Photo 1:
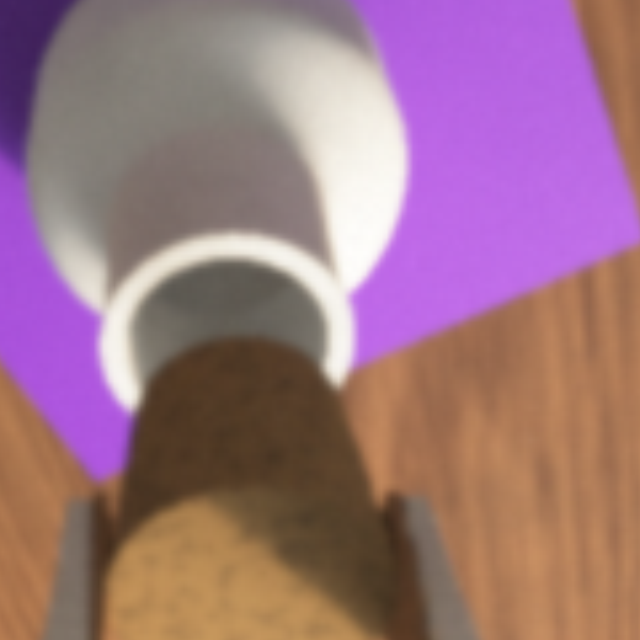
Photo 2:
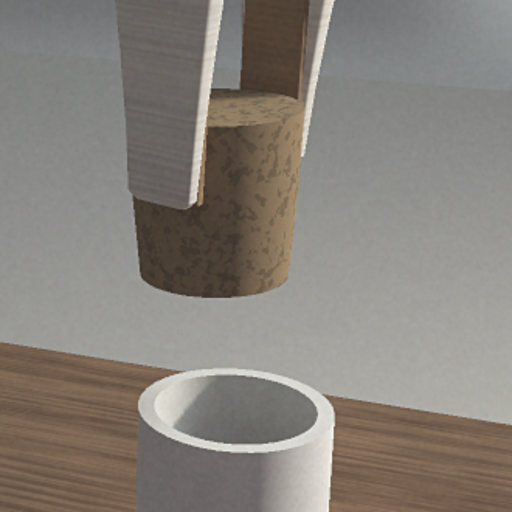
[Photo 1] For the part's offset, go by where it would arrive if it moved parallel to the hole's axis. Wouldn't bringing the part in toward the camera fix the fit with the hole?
No

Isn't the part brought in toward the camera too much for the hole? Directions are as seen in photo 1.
Yes

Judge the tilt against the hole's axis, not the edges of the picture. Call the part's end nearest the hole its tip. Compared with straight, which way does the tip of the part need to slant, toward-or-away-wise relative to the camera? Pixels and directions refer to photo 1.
Toward the camera

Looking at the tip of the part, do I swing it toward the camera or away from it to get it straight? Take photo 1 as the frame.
Toward

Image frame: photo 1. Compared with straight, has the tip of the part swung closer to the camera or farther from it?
farther
